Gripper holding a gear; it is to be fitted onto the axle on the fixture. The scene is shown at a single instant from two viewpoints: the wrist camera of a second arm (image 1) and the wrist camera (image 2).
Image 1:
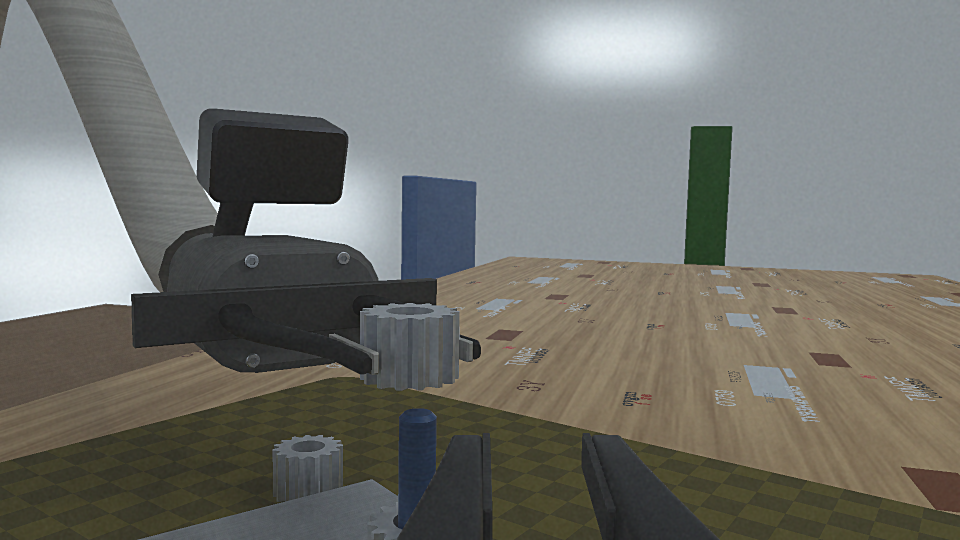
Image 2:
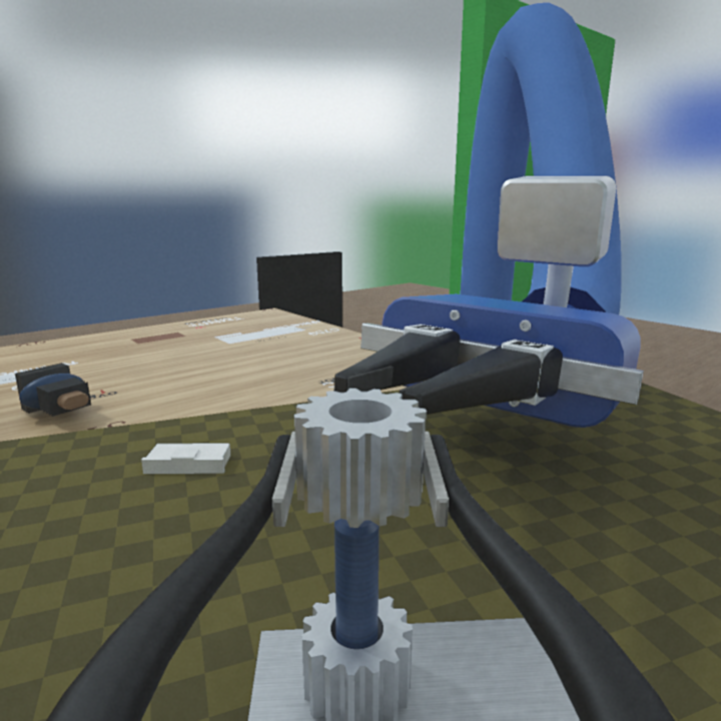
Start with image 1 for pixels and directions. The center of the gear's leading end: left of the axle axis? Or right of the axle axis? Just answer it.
Left
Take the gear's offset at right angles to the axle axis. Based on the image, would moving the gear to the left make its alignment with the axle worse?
Yes
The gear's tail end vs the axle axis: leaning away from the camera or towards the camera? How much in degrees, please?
Towards, 0.3°
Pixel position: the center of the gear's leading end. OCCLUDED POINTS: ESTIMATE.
(409, 377)
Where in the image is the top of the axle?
(417, 412)
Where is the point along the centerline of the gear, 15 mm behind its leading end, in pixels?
(410, 321)
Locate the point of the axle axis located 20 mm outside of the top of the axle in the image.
(418, 338)
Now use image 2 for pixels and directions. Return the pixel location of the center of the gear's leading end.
(359, 490)
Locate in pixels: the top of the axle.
(356, 517)
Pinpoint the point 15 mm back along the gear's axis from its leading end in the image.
(360, 424)
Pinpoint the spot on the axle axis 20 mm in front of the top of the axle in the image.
(356, 434)
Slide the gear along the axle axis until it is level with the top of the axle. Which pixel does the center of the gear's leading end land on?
(359, 527)
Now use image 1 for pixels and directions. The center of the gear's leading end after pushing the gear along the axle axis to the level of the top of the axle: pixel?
(409, 409)
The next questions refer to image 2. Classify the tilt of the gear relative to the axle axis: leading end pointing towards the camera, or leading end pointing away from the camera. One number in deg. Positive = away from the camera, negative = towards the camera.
-0.1
